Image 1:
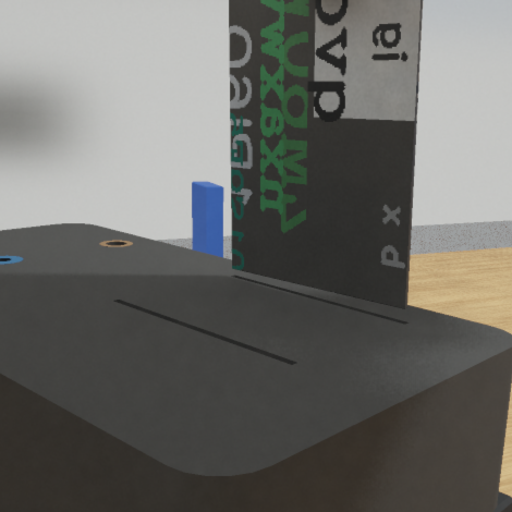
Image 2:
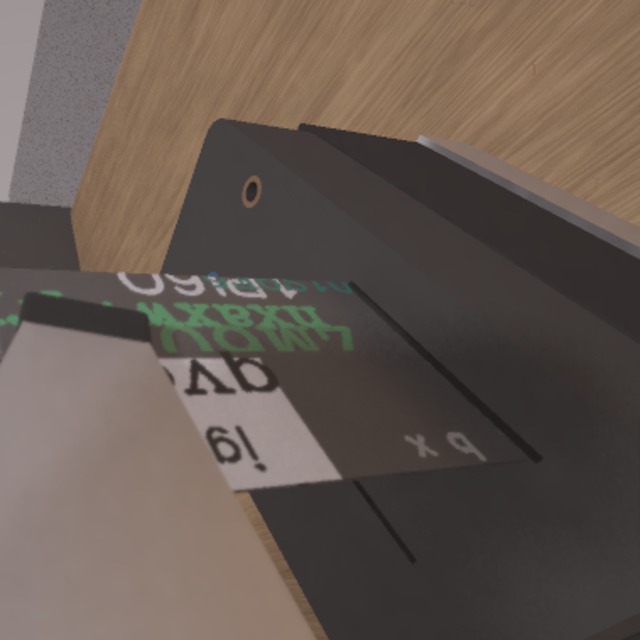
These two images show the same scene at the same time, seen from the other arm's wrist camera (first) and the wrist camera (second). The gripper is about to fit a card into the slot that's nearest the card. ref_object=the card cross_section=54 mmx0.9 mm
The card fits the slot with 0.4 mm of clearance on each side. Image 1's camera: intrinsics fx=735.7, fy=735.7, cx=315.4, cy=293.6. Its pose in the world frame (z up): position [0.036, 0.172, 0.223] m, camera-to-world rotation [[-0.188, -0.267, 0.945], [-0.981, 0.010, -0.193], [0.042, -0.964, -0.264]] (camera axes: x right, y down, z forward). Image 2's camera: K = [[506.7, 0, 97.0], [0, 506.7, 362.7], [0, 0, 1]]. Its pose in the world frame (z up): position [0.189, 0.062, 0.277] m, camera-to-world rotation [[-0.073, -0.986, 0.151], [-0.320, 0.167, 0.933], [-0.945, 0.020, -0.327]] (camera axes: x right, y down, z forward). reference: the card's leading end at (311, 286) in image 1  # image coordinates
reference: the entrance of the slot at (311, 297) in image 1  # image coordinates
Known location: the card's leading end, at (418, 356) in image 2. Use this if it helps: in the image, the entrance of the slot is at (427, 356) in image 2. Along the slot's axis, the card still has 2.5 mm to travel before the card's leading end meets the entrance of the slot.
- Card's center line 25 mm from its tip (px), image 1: (313, 180)
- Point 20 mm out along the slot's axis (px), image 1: (314, 213)
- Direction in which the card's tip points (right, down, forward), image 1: [-0.02, 0.97, 0.26]
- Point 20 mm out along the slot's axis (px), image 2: (353, 357)
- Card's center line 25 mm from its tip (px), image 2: (320, 357)
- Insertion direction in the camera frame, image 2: [0.94, -0.02, 0.33]
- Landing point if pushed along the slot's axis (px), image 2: (427, 356)
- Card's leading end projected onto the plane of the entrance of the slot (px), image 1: (310, 297)
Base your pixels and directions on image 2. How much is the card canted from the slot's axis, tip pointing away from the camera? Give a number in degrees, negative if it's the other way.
-1
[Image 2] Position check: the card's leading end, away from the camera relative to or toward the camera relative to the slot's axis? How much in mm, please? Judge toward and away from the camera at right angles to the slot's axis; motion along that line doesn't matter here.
0.1 mm away
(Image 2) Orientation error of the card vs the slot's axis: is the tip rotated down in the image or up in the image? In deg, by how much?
0°
